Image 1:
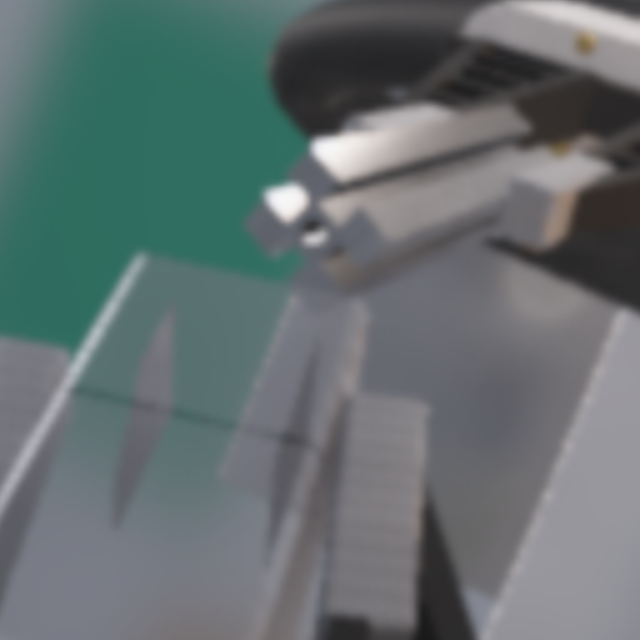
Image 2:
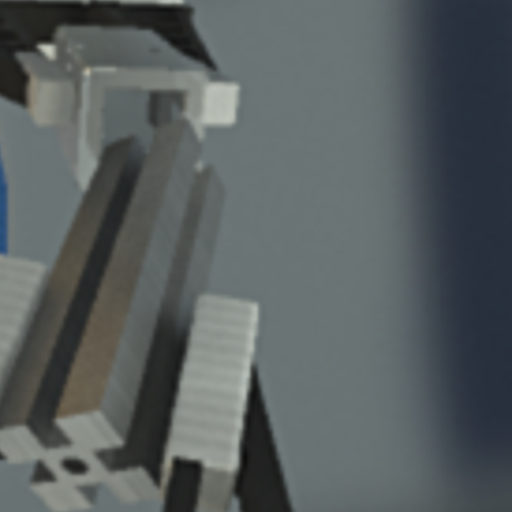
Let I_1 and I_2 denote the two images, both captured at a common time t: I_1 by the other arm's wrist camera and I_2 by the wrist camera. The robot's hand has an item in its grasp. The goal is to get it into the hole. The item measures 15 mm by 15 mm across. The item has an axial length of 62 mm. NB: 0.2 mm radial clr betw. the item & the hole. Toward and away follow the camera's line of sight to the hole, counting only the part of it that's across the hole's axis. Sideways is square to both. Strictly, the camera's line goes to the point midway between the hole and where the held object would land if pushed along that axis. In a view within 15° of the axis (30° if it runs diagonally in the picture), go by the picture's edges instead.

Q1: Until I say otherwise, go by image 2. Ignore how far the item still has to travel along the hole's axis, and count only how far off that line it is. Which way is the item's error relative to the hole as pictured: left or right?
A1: Left
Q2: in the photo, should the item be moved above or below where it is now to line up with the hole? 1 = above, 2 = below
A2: 2
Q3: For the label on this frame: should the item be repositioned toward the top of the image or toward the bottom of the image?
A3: Bottom
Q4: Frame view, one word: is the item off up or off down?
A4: up
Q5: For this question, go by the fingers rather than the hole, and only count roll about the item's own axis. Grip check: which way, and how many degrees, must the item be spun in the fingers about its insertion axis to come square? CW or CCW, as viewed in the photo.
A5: CW 31°
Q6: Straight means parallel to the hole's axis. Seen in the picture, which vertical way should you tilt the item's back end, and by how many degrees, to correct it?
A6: Up, 13°
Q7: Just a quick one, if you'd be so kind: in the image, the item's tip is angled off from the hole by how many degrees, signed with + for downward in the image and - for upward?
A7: -13°
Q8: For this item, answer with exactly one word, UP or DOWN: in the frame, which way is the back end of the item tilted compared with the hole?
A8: DOWN
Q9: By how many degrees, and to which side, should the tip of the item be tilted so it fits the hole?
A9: 23° to the left
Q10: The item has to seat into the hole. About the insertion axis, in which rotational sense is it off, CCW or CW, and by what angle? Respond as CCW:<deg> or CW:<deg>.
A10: CCW:31
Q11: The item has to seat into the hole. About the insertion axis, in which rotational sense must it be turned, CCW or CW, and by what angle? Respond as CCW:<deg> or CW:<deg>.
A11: CW:31
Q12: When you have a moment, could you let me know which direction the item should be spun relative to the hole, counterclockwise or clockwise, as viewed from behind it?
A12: Clockwise
